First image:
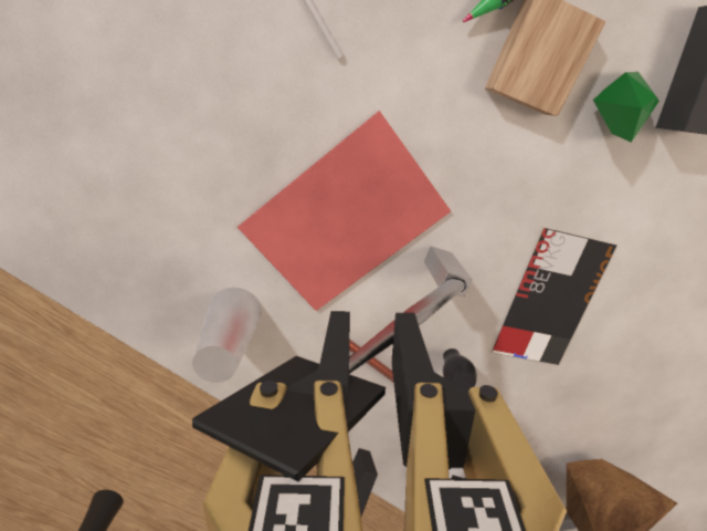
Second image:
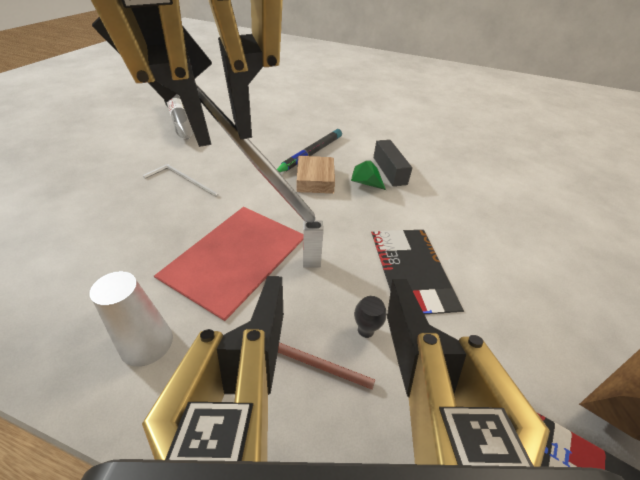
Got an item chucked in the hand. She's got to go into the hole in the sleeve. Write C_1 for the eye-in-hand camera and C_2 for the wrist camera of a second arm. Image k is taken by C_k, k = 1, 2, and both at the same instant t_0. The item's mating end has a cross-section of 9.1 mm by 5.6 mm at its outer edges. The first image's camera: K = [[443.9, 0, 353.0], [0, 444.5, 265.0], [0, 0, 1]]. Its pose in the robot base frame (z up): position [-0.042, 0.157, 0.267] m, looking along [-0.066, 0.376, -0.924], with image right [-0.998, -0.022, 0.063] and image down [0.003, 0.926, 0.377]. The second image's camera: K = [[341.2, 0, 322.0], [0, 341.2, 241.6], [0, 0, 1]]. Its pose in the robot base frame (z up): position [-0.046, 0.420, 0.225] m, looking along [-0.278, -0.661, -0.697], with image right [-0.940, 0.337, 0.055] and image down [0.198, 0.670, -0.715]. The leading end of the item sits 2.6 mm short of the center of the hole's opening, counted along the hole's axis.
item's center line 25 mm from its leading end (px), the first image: (441, 295)
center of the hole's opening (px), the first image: (456, 284)
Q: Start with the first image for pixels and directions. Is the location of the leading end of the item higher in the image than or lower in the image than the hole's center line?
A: higher
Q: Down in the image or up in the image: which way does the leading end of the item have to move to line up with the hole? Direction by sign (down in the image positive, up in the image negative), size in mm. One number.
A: 2.0
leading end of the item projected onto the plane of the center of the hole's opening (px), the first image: (456, 281)
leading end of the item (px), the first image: (457, 283)
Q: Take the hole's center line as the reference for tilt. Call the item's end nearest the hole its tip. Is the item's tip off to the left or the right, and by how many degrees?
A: The right, 33°
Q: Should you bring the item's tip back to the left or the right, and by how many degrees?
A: The left, 33°
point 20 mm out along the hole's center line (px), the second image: (314, 202)
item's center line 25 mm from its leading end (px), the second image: (292, 197)
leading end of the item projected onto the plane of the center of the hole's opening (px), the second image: (312, 223)
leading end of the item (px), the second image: (312, 220)
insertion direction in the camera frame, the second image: [-0.06, 0.72, 0.70]
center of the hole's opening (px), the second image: (313, 225)
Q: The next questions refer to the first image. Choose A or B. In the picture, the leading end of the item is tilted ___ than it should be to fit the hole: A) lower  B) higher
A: A
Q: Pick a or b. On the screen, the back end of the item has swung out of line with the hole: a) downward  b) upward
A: b
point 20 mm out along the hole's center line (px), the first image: (468, 302)
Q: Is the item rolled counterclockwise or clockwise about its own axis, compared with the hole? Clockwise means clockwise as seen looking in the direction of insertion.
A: counterclockwise
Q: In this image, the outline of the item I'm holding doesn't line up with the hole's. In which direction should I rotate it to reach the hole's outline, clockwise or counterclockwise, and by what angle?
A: Clockwise, 17°.
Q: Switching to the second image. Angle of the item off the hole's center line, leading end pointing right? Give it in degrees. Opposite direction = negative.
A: 34
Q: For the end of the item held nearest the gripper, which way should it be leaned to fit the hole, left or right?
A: right
